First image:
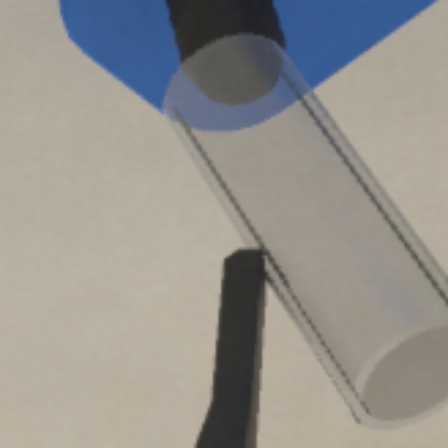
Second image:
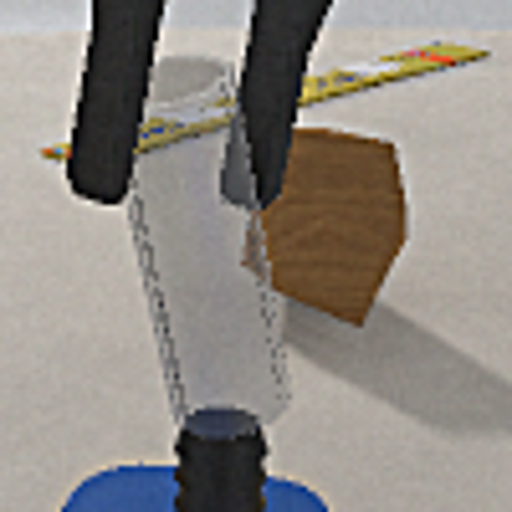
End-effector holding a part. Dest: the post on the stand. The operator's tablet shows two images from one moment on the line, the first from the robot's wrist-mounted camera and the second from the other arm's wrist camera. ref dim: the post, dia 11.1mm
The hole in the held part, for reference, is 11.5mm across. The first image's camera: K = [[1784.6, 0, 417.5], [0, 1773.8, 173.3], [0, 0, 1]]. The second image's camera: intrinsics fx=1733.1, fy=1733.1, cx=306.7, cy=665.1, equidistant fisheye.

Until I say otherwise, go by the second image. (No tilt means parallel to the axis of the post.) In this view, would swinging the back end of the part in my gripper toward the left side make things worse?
Yes
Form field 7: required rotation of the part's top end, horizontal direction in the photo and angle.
Right, 11°
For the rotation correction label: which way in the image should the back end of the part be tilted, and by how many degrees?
Right, 11°
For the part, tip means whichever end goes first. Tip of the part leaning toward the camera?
No
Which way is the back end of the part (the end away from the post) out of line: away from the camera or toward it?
Toward it
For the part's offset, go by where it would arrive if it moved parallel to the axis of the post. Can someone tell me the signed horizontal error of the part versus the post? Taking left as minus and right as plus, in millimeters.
+1.2 mm
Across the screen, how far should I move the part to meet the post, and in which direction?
1.2 mm to the left
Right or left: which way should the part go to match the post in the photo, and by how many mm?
Left, 1.2 mm
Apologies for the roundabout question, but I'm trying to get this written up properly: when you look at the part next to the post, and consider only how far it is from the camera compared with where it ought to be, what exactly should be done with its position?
Move it closer to the camera
